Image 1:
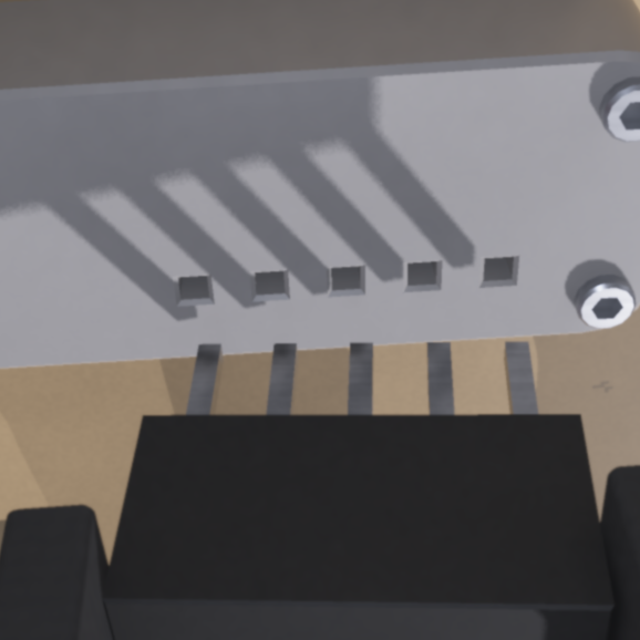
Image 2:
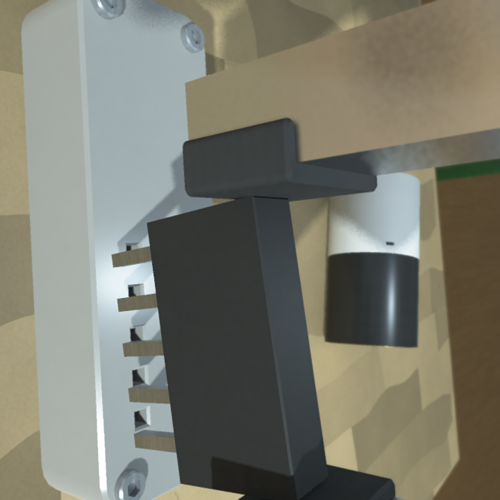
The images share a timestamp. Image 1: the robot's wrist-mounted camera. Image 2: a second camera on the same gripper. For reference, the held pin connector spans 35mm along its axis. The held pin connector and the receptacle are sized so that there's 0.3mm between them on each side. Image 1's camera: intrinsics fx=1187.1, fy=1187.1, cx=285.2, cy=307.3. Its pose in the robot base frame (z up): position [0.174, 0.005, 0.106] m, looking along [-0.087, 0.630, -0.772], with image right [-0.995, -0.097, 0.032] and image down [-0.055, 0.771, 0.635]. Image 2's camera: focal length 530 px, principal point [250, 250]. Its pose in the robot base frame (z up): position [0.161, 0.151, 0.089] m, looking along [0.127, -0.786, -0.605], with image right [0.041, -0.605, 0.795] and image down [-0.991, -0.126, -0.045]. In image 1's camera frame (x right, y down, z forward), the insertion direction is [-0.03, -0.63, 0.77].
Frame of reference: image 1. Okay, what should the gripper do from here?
Tilt the held pin connector's rear end 6° to the right, pivoting on its leading end. Move the held pin connector 0.7 mm to the left and 6.2 mm nearer to the camera. Then slide it straight in.
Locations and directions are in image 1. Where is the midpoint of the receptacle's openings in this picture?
[346, 281]
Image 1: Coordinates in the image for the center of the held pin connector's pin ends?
[361, 351]
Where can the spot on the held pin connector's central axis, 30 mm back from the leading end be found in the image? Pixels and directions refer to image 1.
[355, 584]
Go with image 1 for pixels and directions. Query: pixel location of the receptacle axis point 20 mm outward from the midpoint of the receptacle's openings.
[361, 415]
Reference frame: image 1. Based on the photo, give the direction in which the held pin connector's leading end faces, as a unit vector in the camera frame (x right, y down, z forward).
[0.07, -0.64, 0.77]
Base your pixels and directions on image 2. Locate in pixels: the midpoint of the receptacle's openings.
[138, 335]
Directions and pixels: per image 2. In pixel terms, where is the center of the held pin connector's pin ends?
[128, 348]
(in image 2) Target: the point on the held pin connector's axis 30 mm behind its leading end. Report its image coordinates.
[261, 342]
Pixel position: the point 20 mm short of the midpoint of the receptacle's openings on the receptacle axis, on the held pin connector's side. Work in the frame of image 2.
[216, 341]
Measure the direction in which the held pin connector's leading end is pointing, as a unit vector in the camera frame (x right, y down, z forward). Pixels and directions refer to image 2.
[-0.79, 0.14, 0.60]
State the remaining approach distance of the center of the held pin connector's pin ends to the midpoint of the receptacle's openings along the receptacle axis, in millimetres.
4.3 mm
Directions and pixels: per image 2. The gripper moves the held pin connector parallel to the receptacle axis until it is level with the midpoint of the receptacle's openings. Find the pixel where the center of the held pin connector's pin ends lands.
[113, 347]
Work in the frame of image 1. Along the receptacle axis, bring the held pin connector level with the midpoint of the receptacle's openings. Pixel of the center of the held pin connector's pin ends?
[358, 324]
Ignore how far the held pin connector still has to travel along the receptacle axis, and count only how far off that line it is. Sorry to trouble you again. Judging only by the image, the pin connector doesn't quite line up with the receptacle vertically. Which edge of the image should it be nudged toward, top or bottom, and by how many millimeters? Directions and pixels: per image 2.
Top, 2.6 mm
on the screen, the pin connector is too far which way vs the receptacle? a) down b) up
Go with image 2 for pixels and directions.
a
